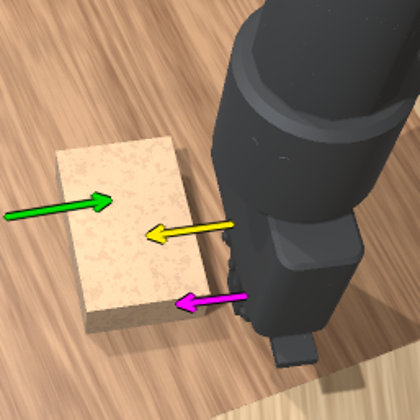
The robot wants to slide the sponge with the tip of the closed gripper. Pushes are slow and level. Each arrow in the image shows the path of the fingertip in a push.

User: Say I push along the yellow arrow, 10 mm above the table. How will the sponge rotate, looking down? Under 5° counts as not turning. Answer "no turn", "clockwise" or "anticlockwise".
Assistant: no turn
